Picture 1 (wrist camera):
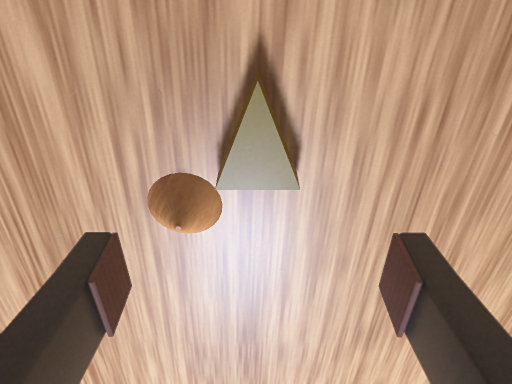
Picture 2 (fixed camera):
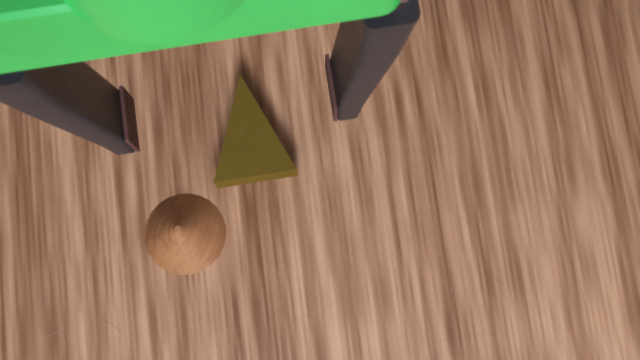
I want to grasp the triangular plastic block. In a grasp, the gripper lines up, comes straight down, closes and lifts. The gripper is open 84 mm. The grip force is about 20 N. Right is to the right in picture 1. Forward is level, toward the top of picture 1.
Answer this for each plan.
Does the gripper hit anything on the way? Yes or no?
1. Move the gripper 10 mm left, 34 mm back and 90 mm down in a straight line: Yes
